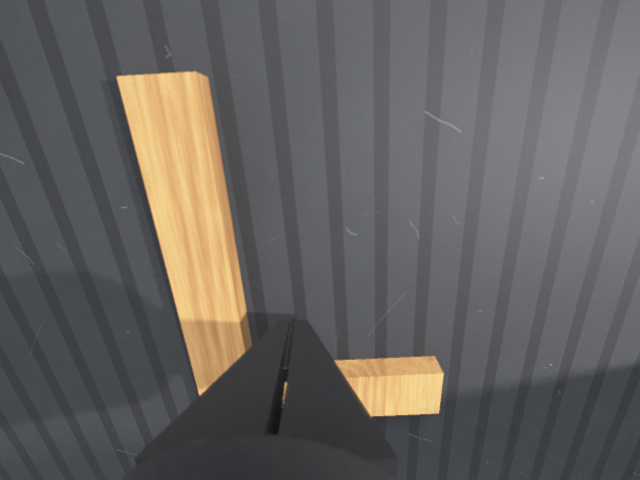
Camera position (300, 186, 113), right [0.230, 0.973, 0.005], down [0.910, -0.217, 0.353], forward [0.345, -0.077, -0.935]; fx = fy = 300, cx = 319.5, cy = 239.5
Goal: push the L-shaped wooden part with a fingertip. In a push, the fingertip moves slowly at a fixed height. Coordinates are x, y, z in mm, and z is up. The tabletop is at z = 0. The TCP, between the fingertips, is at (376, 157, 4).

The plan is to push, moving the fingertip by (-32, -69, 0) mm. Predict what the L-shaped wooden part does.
It slides along with almost no turn.

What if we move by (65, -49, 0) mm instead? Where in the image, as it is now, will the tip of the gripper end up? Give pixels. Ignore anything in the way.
(235, 444)
